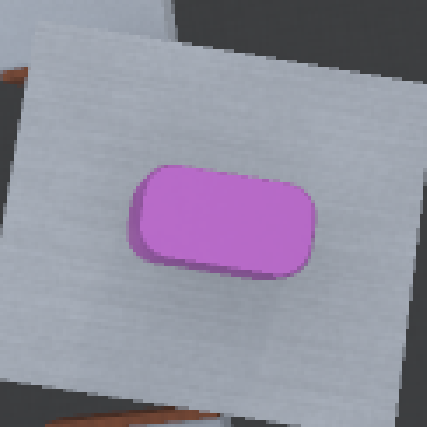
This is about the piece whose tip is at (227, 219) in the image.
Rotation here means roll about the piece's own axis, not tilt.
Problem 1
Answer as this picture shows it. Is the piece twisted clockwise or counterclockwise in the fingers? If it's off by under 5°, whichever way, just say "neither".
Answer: Clockwise
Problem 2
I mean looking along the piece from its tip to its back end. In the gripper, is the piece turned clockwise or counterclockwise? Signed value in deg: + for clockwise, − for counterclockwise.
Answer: 16
